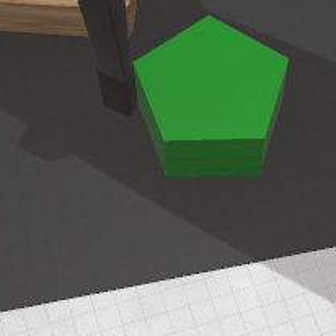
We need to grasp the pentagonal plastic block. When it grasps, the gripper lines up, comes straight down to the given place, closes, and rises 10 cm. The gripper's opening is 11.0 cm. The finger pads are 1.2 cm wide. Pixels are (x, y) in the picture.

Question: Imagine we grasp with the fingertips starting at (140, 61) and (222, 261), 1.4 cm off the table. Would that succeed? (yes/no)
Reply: yes
